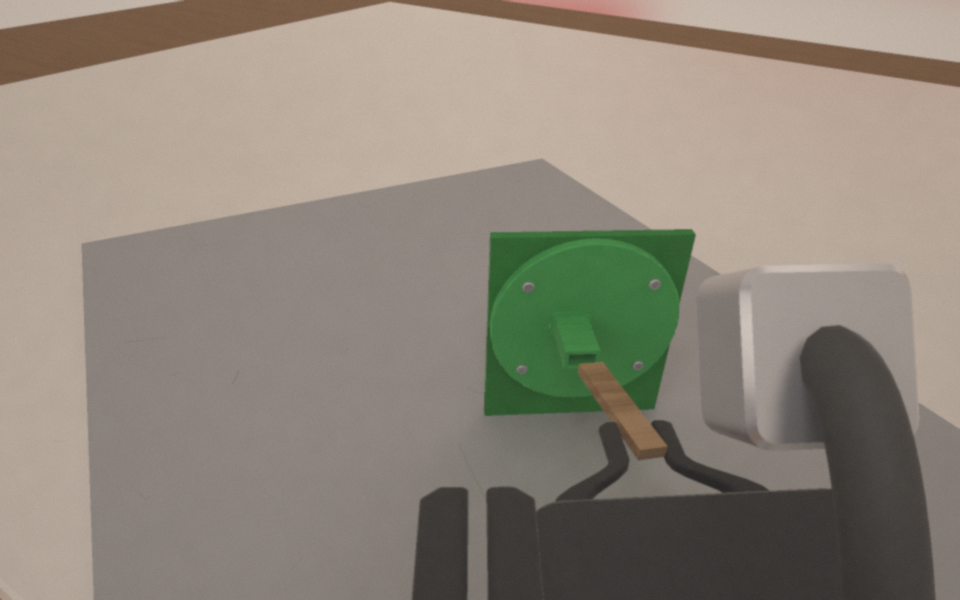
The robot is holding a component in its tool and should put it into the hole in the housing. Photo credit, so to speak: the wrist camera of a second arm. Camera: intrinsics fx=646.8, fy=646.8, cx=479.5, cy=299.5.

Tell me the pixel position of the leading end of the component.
(590, 367)
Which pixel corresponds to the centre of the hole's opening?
(581, 359)
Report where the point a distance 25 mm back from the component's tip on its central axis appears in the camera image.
(615, 402)
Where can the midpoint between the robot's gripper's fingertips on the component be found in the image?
(633, 424)
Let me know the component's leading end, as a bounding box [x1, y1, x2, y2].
[577, 361, 602, 373]
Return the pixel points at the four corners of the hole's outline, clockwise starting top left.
(569, 354), (596, 353), (594, 364), (567, 365)
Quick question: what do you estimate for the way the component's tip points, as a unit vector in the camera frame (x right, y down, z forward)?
[-0.25, -0.46, 0.85]
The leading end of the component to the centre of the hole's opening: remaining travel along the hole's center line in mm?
11.5 mm
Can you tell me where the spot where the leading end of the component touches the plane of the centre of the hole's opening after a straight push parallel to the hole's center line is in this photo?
(584, 350)
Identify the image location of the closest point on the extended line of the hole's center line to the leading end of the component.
(587, 376)
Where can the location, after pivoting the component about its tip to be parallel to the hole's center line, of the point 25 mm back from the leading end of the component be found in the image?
(604, 408)
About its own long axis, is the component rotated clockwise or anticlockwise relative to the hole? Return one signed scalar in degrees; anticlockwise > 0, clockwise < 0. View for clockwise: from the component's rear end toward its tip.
-4
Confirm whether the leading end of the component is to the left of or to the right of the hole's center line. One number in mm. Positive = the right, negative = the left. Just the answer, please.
2.3
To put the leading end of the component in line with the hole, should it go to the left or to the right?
Left
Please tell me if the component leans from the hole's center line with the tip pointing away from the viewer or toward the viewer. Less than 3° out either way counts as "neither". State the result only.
neither
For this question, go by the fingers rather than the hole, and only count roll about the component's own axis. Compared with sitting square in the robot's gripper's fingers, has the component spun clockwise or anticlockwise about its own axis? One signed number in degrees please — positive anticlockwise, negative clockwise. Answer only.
-3
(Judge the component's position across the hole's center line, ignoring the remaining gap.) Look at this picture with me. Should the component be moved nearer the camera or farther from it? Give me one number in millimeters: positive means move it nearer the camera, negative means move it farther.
-4.5 mm
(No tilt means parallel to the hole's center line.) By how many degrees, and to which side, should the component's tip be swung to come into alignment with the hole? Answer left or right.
12 degrees, right
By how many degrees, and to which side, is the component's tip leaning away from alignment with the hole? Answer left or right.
12 degrees, left
